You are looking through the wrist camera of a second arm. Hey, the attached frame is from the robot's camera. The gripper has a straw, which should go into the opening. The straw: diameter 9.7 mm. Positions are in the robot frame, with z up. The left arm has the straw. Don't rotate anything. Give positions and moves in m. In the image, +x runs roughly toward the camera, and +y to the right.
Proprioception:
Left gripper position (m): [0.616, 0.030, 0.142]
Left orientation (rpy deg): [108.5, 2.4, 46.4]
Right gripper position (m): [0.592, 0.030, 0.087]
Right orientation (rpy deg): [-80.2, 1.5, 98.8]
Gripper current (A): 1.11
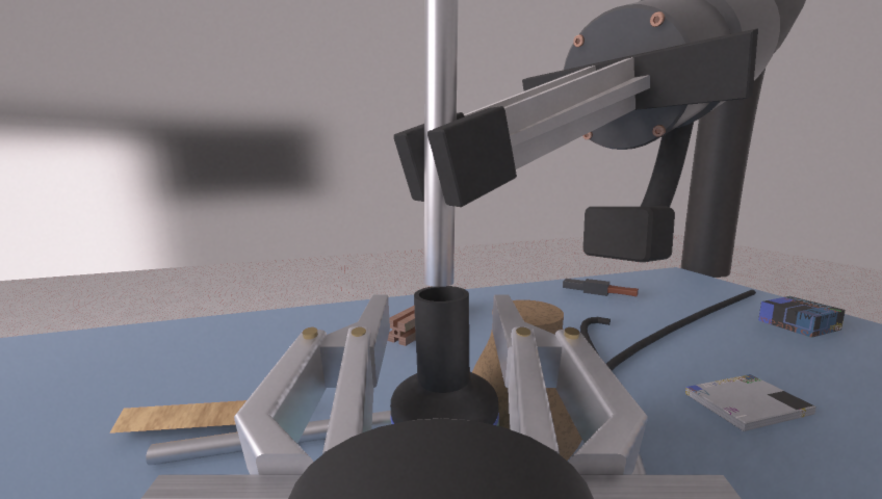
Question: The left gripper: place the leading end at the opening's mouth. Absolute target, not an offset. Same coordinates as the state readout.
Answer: [0.612, 0.030, 0.137]
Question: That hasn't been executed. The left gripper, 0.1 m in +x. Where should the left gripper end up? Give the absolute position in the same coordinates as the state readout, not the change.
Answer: [0.716, 0.030, 0.142]
